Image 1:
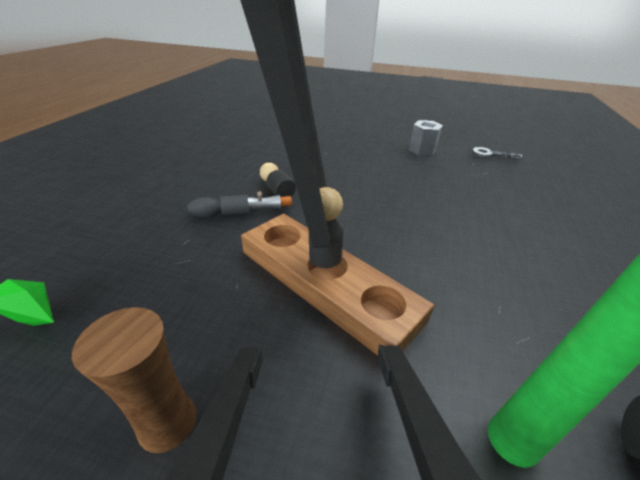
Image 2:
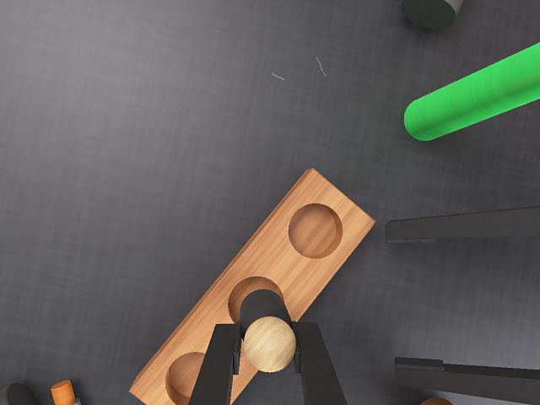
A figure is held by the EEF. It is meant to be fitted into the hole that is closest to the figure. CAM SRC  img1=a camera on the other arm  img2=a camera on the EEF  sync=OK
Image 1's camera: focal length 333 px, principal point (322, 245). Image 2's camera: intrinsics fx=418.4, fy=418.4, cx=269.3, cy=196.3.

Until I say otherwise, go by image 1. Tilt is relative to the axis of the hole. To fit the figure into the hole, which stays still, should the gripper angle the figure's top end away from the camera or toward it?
Angle the top end 2 degrees toward the camera.
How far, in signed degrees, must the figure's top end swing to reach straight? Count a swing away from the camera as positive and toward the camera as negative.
-2°
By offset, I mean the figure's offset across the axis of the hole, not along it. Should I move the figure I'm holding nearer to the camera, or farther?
I should move it farther.
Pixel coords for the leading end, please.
(325, 258)
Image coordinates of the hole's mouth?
(327, 265)
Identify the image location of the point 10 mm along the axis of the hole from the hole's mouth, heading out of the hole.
(328, 251)
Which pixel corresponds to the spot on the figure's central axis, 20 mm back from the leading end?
(325, 226)
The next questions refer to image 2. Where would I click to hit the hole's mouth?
(256, 304)
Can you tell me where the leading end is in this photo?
(262, 311)
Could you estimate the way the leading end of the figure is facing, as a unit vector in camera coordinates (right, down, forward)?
[-0.08, -0.02, 1.00]
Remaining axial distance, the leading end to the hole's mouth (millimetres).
6.6 mm
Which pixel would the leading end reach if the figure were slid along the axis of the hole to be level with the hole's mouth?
(261, 307)
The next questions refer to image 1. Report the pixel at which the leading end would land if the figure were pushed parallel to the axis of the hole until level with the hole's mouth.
(325, 267)
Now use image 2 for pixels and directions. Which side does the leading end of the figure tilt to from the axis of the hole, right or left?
Right
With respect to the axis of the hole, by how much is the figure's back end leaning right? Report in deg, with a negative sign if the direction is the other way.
-2
